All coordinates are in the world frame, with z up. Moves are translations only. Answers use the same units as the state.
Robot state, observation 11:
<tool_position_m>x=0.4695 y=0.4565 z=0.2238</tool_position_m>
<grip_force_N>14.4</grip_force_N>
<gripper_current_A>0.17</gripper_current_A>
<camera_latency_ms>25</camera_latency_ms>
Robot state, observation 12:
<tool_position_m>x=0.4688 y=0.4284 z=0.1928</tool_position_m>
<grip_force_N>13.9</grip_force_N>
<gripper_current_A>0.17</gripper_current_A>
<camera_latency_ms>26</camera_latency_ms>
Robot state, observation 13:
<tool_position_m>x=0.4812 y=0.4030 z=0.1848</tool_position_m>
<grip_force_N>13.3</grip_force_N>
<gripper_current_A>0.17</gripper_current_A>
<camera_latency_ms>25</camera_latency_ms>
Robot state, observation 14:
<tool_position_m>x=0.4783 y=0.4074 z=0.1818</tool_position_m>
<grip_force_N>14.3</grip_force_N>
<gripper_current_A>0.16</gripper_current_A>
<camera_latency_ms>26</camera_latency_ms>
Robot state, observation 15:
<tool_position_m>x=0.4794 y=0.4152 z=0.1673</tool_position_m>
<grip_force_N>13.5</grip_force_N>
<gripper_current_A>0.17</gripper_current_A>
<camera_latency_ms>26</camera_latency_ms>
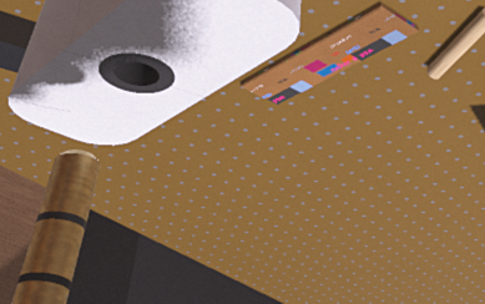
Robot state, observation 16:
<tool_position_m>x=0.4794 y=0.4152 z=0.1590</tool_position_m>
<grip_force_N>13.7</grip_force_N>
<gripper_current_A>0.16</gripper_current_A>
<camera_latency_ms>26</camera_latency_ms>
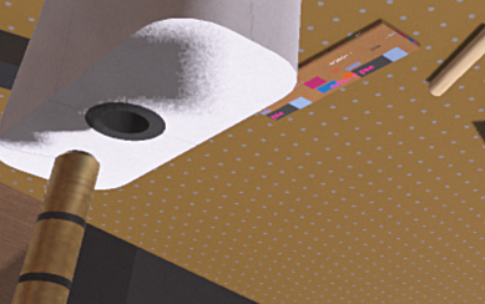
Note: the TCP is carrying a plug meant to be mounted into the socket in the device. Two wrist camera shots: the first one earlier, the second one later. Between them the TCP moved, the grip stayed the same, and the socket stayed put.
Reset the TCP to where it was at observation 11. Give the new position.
x=0.4695 y=0.4565 z=0.2238
